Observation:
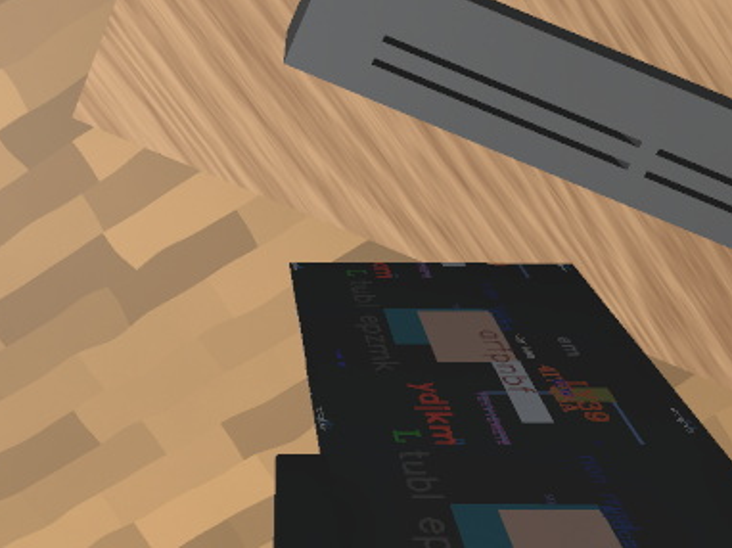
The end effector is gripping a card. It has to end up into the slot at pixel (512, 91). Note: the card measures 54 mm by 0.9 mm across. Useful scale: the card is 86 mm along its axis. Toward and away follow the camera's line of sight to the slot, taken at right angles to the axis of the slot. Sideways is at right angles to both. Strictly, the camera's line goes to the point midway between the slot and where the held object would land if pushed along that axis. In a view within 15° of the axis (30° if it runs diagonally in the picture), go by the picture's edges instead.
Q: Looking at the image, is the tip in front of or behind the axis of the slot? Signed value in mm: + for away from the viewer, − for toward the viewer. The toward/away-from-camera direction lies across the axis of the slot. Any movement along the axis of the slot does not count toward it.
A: 19.7
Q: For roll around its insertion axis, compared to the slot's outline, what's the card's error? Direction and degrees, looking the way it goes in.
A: Counterclockwise 22°
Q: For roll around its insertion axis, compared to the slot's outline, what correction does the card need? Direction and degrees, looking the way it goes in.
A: Clockwise 22°
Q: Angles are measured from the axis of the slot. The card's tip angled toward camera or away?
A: toward
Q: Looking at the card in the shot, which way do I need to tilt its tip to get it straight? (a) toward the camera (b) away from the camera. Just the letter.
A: b
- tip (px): (430, 264)
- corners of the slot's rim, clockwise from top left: (389, 36), (638, 139), (634, 146), (386, 43)
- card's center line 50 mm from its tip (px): (504, 416)
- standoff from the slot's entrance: 12.4 mm
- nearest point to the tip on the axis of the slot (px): (526, 107)
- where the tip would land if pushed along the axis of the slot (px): (423, 240)
